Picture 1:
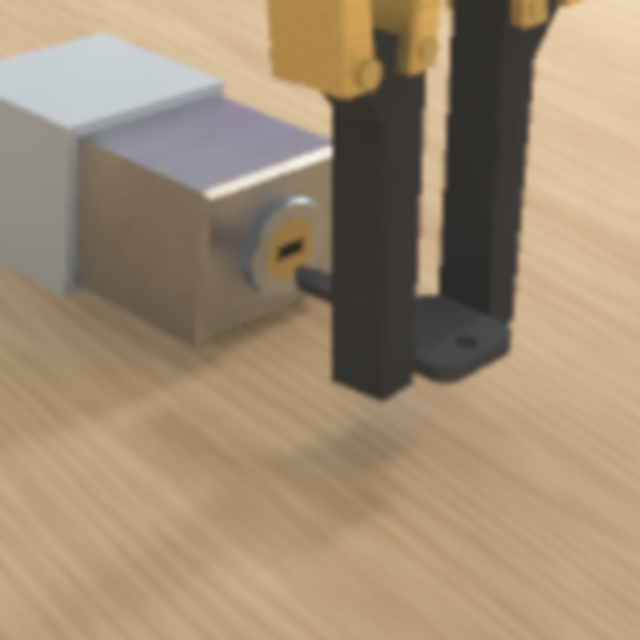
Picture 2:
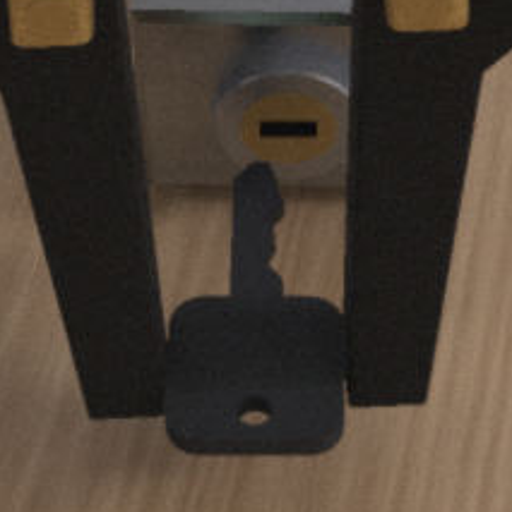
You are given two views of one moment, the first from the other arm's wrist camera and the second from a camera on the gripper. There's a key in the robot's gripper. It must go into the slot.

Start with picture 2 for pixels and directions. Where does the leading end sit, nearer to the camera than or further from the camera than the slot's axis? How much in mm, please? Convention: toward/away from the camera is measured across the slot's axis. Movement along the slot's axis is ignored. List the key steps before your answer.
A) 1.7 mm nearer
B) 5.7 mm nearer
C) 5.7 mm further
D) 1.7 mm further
Picture 2: leading end at (260, 167), slot at (288, 129)
Picture 1: leading end at (297, 272), slot at (290, 249)
Let g be the gap along the axis, d the offset away from picture 2's camera, and s the offset to the right in picture 2
s ≈ -3.5 mm
In picture 2 it looks 4.9 mm out along the axis: 0.71 g + 0.7 d + 0.01 s = 4.9
In picture 1 it looks 3.3 mm across the axis (down is positive): 0.85 d - 0.52 s = 3.3
Solving: g = 5.2 mm, d = 1.7 mm
So: D

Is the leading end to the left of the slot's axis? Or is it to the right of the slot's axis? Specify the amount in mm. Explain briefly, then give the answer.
Leading end at (260, 167), slot at (288, 129)
Gap along the axis ≈ 5.2 mm
Pushed straight in, it lands at (261, 137)
Its miss has a component of 26.7 px to the left
Scale that way ≈ 7.72 px/mm
Offset = 26.7 / 7.72 = 3.5 mm
So: 3.5 mm left
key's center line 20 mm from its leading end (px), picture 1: (381, 311)
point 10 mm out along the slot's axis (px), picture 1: (330, 267)
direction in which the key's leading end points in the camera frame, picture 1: [-0.71, -0.28, 0.65]
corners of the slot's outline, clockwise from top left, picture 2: (259, 120), (317, 121), (317, 137), (259, 136)
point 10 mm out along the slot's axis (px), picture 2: (287, 186)
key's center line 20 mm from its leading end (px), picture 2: (257, 289)
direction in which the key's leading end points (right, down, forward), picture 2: [0.01, -0.84, 0.54]
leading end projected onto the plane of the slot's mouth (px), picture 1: (277, 262)

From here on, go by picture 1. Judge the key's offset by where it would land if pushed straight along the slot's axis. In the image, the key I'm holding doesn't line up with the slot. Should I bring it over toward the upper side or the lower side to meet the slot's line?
upper

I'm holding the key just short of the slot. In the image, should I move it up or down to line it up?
up
